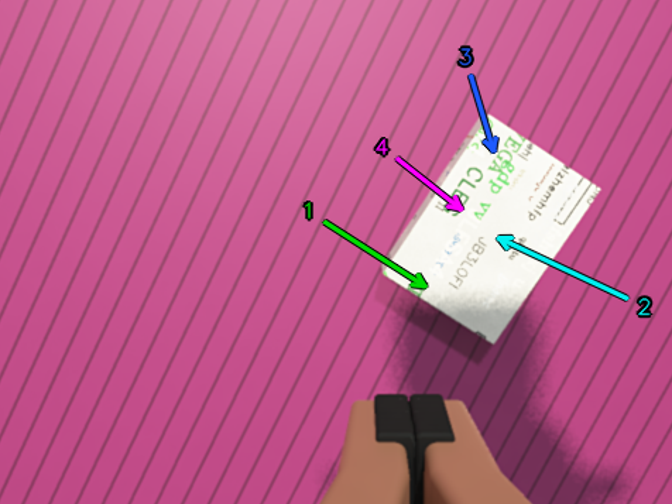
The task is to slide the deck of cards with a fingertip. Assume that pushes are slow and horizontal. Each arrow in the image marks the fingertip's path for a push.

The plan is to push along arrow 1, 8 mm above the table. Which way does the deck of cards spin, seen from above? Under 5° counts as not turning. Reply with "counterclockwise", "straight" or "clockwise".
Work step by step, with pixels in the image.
The push goes from (325, 222) to (424, 286).
In the image, it goes mostly right.
The center of mass is at (487, 228).
The push's line passes below the center of mass.
Pushing right, below the center of mass, turns it counterclockwise.
Answer: counterclockwise
